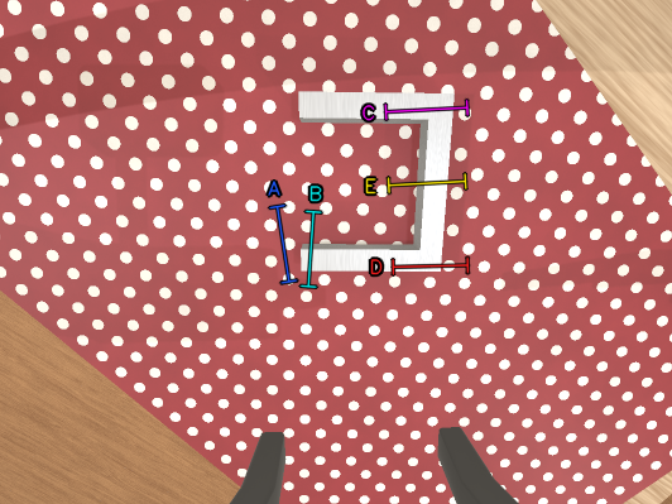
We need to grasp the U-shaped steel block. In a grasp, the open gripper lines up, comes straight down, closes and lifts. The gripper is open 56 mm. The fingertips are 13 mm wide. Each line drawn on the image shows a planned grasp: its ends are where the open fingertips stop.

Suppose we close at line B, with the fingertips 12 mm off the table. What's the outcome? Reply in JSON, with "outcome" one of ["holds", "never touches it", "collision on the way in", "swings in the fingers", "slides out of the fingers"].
{"outcome": "swings in the fingers"}
